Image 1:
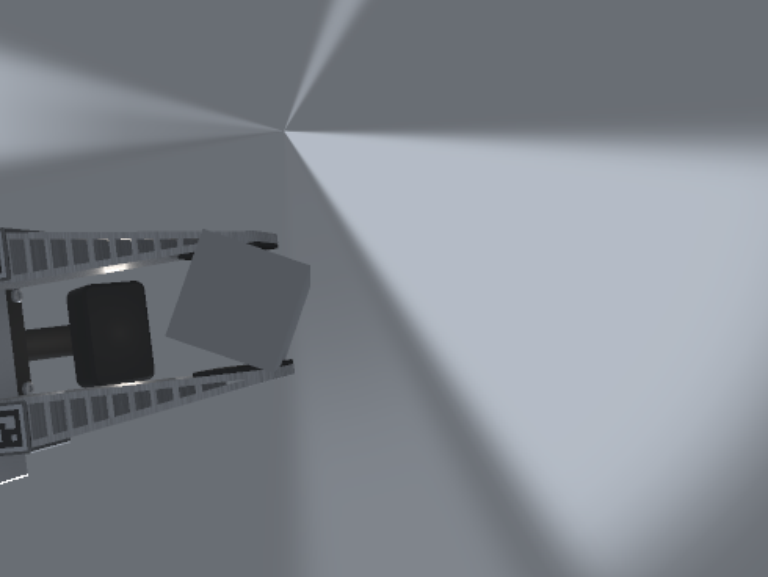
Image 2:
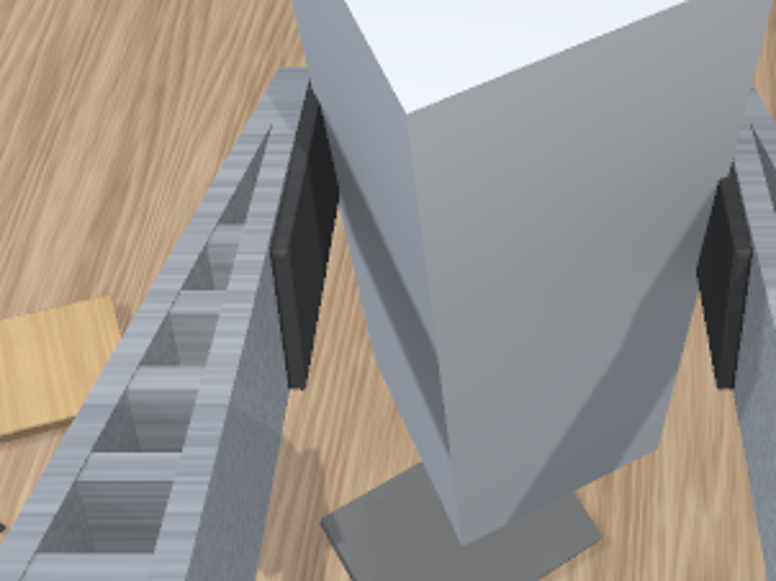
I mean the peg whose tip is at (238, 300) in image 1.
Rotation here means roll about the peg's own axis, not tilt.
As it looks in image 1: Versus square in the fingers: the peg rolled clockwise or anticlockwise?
clockwise
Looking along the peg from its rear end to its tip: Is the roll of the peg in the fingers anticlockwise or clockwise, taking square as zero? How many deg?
anticlockwise, 26 degrees
